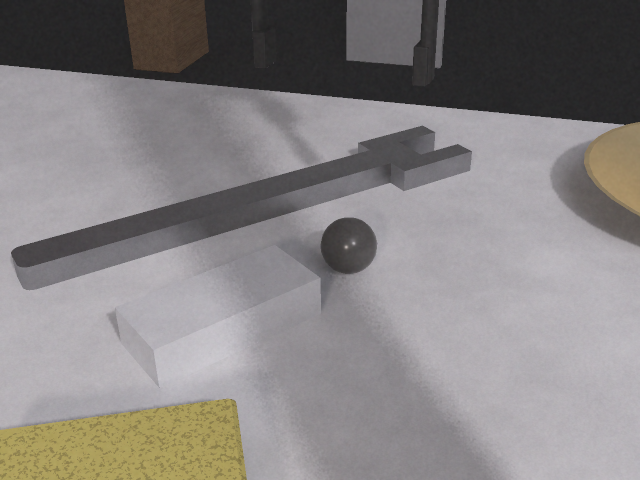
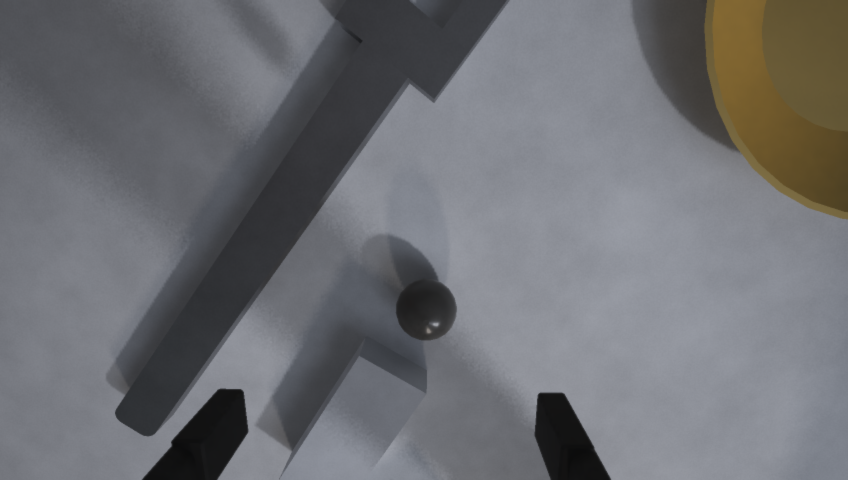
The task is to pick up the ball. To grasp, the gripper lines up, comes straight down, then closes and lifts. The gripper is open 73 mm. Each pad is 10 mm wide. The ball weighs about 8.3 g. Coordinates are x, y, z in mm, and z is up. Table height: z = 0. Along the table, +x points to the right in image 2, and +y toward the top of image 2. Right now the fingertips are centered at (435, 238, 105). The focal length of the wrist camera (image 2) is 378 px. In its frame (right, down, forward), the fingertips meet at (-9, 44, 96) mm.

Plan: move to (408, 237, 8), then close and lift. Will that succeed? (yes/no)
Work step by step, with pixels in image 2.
Open fingertips: (283, 284) and (428, 285)
Their height above the table: 8 mm
Way in: a finger hits the ball at (429, 313).
Answer: no

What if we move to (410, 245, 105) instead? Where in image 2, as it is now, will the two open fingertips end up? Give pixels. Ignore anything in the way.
(144, 385) and (434, 388)

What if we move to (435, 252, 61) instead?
(300, 295) and (505, 296)

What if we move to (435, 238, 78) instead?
(285, 356) and (513, 359)

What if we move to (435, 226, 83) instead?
(283, 396) and (514, 399)

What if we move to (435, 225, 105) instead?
(252, 453) and (532, 457)

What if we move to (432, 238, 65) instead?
(290, 337) and (495, 339)

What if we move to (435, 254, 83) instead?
(275, 314) and (519, 316)
